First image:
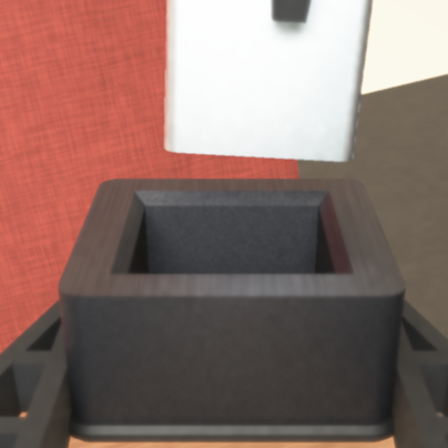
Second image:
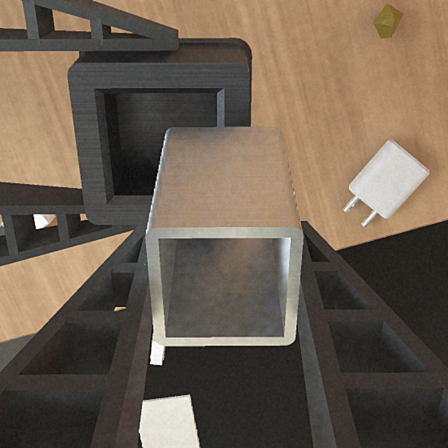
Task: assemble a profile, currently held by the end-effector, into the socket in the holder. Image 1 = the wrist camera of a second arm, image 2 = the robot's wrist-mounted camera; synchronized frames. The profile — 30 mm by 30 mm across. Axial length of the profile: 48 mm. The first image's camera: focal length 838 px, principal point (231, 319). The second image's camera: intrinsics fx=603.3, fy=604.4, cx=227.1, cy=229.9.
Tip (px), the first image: (256, 130)
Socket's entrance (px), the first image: (231, 227)
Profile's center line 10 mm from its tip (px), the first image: (260, 71)
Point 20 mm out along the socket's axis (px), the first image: (231, 102)
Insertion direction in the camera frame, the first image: [0.00, 0.88, 0.48]
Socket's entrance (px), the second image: (162, 149)
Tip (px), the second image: (224, 179)
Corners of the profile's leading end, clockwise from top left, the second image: (165, 127), (282, 126), (277, 226), (171, 227)
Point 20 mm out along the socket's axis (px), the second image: (155, 179)
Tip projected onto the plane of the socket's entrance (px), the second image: (224, 163)
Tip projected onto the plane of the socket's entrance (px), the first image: (255, 191)
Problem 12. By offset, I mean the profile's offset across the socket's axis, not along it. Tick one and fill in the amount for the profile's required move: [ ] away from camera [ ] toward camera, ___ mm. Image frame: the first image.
Toward camera, 17.3 mm
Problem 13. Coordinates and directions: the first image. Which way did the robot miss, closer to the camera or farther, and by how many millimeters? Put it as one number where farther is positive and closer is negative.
+17.3 mm
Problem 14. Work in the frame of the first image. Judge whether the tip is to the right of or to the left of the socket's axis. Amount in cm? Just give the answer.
Right, 0.40 cm
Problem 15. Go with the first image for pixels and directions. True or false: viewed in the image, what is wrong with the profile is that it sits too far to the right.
True
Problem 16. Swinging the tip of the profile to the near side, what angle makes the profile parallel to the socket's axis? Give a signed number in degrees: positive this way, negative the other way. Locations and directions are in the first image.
0
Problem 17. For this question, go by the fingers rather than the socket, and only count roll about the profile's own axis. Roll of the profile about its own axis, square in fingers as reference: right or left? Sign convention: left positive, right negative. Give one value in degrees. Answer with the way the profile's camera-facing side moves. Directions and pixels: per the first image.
0
